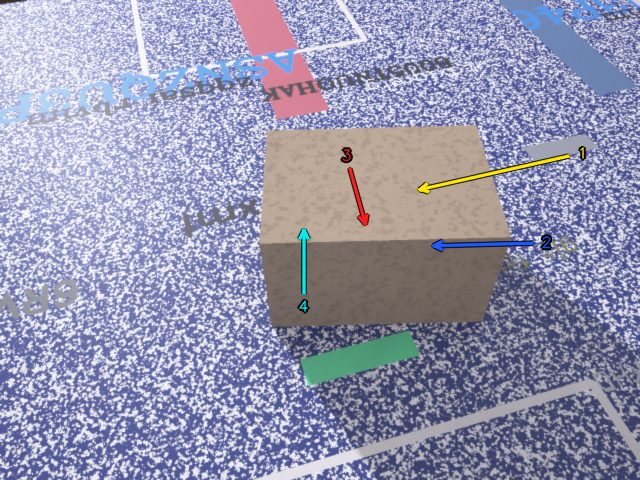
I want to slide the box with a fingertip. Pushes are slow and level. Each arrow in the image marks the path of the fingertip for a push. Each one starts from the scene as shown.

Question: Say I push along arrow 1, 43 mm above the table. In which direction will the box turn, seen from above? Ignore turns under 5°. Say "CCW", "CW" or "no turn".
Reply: no turn

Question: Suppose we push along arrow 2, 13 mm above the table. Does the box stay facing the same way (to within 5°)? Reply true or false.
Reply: true
